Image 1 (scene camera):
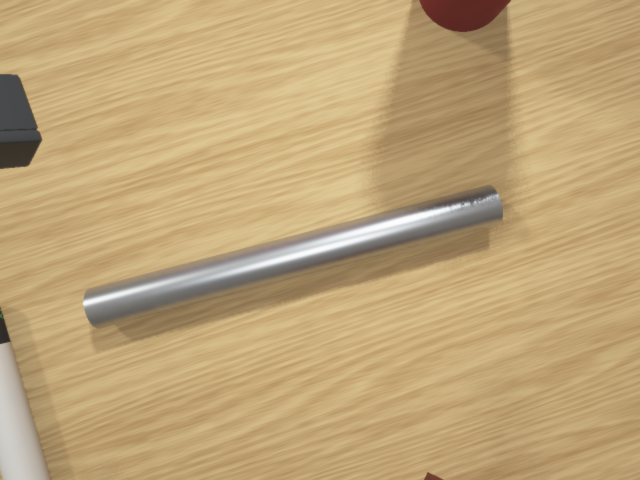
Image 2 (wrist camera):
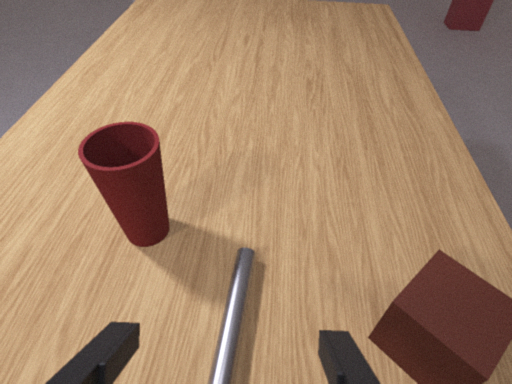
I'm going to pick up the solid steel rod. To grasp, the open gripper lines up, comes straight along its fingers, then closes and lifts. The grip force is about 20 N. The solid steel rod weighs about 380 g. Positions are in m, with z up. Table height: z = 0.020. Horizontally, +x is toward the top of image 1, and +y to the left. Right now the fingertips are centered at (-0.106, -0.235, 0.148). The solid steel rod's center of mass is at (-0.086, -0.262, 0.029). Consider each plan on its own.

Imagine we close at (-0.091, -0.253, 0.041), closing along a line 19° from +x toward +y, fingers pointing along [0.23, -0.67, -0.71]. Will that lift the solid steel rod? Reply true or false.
false

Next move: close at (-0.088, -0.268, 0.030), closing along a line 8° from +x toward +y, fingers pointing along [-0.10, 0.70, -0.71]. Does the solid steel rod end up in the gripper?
Yes
